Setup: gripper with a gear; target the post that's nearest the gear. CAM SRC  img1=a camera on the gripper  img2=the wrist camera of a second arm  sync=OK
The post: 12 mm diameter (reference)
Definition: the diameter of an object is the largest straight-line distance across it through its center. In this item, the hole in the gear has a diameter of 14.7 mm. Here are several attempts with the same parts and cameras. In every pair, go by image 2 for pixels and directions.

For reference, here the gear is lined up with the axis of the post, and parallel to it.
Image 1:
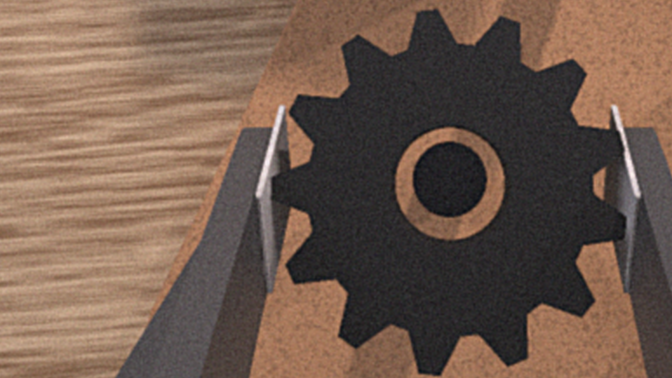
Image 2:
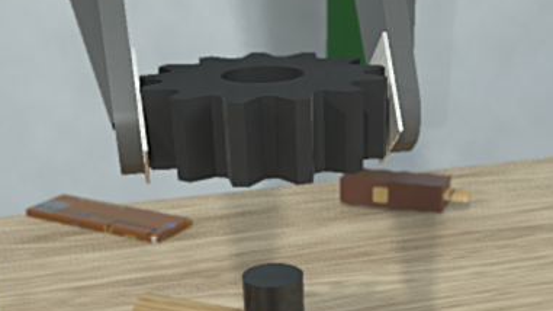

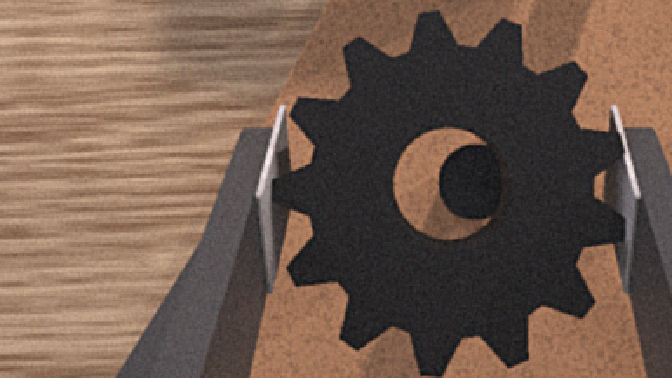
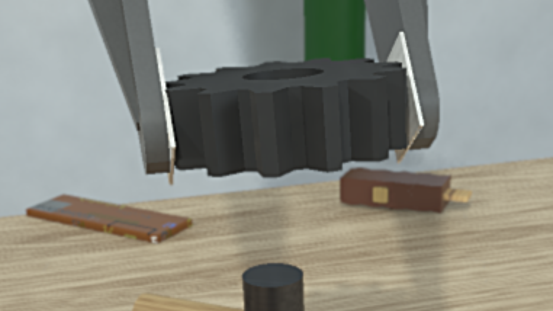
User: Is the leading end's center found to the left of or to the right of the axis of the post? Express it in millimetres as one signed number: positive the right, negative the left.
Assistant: 4.1
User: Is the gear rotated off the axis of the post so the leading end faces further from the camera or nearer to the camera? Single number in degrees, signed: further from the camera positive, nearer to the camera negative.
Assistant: -4
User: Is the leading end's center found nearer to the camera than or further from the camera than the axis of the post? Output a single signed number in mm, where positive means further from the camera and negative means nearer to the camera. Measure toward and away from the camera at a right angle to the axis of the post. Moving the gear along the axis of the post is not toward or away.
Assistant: 1.9
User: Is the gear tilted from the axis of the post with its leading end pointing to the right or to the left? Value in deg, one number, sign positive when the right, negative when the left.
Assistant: 2
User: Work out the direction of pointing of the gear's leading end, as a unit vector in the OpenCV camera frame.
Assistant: [0.07, 0.90, 0.43]

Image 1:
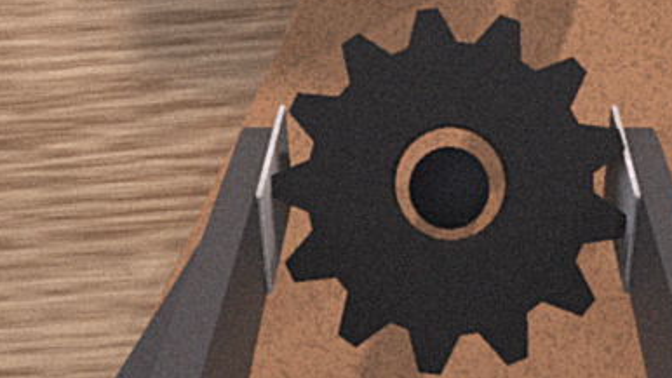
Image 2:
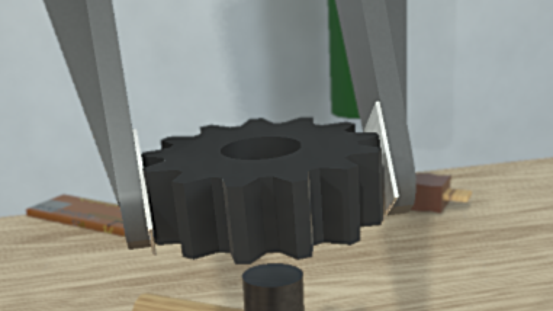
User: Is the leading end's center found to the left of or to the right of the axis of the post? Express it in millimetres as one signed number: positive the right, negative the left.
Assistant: -0.5
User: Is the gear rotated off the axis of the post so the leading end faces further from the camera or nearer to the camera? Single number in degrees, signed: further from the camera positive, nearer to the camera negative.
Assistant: 0
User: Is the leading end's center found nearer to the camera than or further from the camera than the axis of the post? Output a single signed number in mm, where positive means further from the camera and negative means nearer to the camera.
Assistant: -0.9
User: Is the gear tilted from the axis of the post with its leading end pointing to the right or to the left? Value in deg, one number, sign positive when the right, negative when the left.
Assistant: 2
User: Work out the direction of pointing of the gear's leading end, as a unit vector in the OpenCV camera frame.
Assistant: [0.06, 0.87, 0.50]

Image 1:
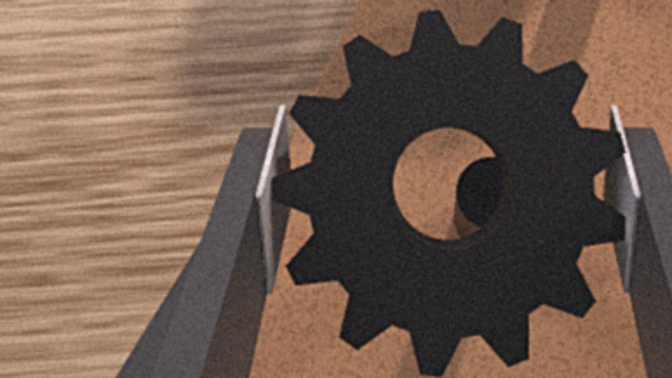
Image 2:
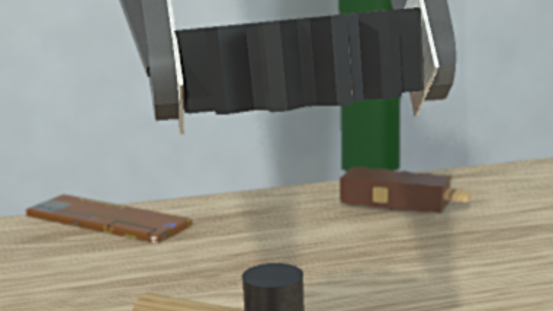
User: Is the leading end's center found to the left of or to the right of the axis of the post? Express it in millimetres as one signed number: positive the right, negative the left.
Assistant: 6.8
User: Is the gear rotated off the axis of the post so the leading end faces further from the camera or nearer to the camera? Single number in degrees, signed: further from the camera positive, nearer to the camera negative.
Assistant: -8
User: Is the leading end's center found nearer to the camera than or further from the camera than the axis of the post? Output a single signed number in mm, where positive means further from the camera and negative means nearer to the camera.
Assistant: 3.2
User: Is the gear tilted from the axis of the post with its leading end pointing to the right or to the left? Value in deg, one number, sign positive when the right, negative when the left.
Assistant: 3
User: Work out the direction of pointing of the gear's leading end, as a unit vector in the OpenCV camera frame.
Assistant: [0.09, 0.93, 0.37]

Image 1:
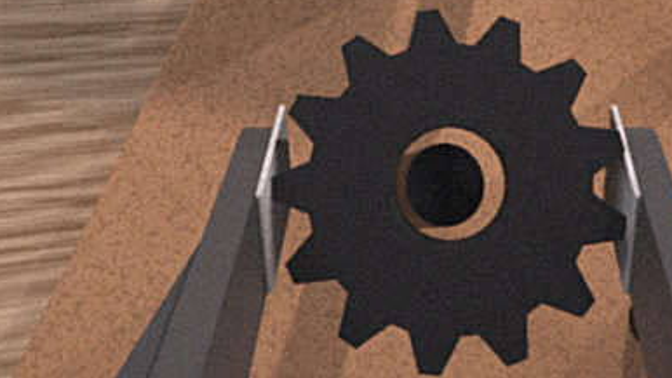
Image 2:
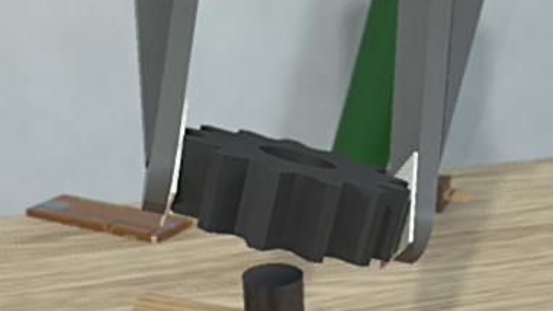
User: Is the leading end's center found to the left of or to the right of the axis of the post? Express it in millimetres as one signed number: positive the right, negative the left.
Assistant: 2.1
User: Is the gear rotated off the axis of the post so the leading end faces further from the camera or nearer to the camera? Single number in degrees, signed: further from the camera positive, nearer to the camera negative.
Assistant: -7
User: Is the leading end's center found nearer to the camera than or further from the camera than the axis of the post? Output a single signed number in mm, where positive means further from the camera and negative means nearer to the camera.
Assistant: 0.6
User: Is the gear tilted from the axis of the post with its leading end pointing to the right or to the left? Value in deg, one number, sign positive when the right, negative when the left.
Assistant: -16
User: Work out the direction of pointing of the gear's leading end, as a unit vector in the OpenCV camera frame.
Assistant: [-0.24, 0.90, 0.36]

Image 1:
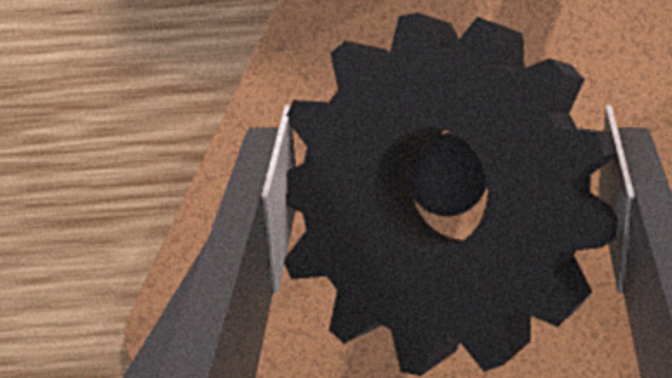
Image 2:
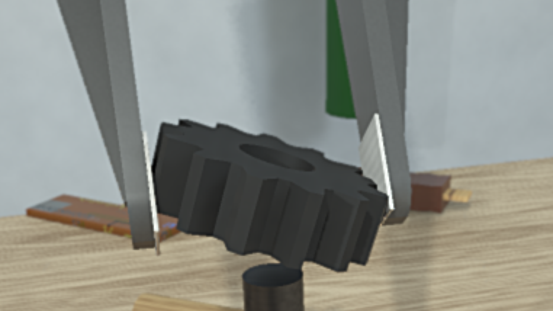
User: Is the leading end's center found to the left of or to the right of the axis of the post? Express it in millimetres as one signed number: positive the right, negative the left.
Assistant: -2.2
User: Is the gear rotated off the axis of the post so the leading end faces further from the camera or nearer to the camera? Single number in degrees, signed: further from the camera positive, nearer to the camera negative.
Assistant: -4
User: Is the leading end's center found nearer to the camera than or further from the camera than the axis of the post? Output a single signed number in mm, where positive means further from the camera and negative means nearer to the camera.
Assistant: 0.7
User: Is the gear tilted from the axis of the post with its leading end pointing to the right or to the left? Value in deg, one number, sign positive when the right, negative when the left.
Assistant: -18
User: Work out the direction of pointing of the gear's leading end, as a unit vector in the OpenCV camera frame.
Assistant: [-0.28, 0.88, 0.39]
